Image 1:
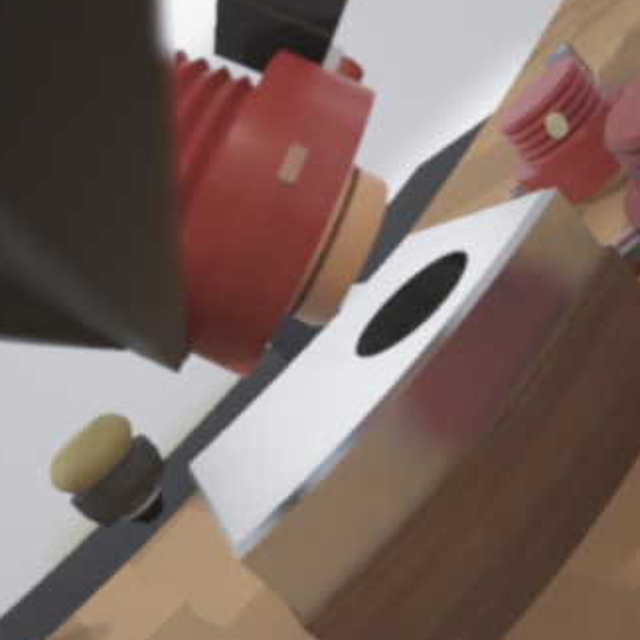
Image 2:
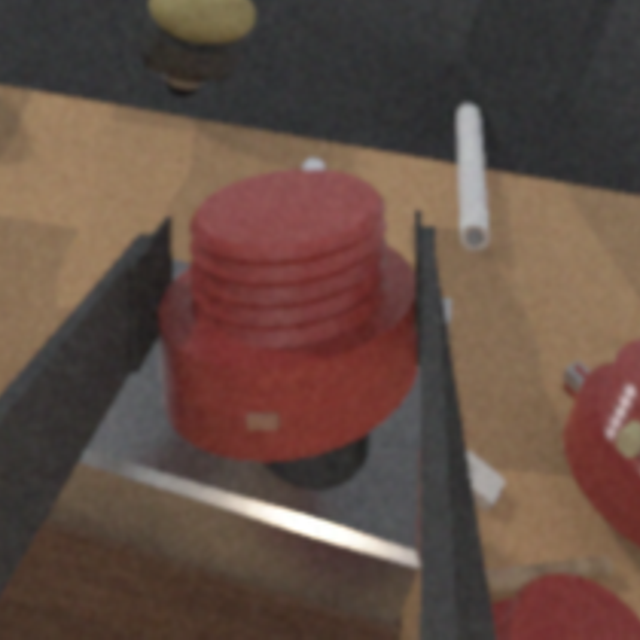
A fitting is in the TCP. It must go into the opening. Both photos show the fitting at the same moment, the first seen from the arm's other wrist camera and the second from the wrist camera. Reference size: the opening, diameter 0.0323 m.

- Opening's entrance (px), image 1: (410, 303)
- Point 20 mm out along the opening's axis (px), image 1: (349, 236)
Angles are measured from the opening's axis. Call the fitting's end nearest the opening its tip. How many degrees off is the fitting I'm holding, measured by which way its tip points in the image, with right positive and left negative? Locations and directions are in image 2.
21°
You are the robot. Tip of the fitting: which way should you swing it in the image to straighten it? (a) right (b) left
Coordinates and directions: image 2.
b
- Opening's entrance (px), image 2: (310, 426)
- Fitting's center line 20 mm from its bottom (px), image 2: (292, 318)
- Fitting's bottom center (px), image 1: (355, 254)
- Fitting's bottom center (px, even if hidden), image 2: (294, 404)
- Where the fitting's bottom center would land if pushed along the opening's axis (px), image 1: (420, 325)
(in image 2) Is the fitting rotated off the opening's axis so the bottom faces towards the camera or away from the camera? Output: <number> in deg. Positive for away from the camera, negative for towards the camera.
-8
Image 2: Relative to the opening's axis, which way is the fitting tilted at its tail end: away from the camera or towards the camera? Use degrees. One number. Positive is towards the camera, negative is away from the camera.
-8
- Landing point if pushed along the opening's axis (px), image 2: (271, 469)
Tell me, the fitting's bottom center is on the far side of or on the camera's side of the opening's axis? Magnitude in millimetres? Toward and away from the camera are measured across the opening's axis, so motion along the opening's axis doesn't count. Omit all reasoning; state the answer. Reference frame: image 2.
14 mm to the camera's side
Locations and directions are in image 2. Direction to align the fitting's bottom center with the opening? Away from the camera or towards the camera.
Away
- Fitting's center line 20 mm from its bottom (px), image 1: (258, 210)
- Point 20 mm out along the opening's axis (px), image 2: (333, 362)
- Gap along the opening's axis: 19 mm
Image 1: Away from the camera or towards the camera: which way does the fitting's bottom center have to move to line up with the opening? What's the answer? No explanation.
Away
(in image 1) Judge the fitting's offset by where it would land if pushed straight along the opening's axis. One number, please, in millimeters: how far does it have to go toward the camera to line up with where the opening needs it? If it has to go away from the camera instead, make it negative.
-15 mm
